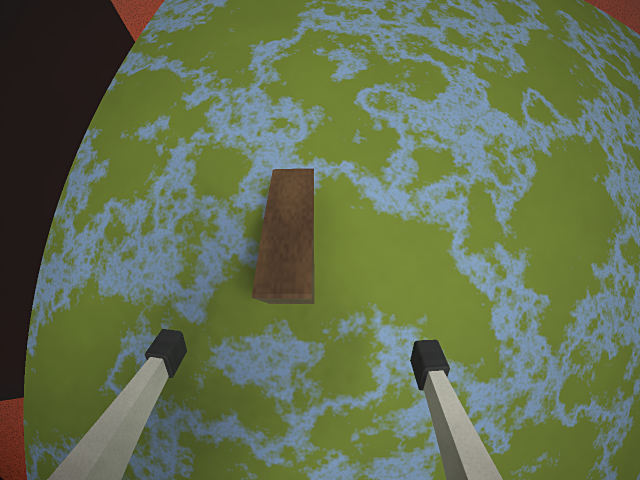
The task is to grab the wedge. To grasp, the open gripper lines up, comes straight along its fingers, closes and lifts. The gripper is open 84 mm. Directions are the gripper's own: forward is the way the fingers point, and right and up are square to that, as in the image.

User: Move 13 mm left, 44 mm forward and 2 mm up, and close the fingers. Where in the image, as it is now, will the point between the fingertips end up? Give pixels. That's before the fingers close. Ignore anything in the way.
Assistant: (276, 286)

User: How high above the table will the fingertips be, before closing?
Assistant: 46 mm

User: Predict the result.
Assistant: It's held firmly, and lifts cleanly.

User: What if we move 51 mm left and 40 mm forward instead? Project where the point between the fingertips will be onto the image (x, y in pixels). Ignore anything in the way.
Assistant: (199, 289)

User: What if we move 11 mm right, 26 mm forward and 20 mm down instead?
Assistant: (325, 348)
